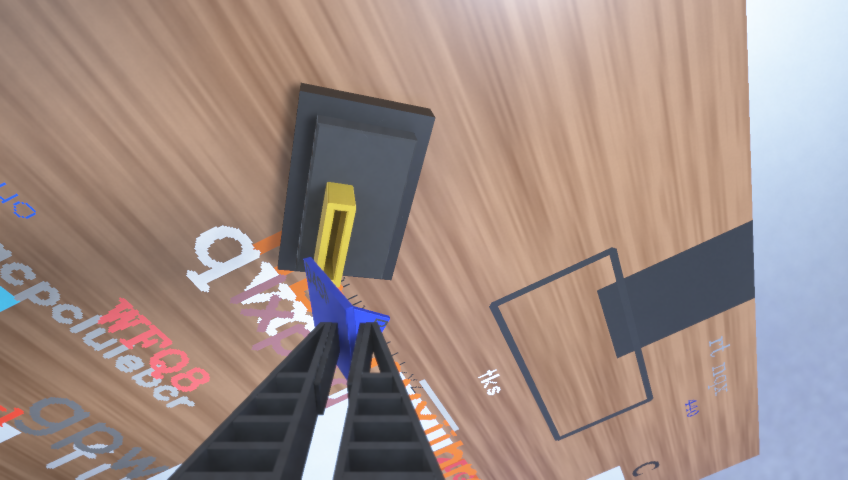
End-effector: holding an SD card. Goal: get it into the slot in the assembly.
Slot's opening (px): (334, 247)
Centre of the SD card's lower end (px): (312, 295)
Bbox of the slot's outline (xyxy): [322, 210, 347, 280]
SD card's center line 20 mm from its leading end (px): (337, 328)
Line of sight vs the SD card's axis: 31°
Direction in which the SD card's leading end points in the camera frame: [-0.49, -0.33, 0.81]
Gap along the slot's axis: 15.0 mm
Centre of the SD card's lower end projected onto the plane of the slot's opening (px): (313, 265)

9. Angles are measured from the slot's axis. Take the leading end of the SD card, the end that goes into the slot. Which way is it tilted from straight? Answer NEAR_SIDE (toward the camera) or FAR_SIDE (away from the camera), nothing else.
FAR_SIDE

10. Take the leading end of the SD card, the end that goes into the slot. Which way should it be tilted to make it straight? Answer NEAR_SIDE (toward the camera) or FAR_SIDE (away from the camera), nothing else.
NEAR_SIDE

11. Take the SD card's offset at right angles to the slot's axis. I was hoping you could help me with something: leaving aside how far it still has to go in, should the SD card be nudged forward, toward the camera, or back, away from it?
forward

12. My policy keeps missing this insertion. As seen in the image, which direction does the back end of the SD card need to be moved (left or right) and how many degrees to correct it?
Left, 18 degrees

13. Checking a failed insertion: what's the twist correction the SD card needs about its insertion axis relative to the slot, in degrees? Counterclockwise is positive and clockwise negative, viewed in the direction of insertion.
-14°

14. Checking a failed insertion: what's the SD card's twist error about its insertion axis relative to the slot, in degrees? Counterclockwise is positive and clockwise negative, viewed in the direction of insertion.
14°
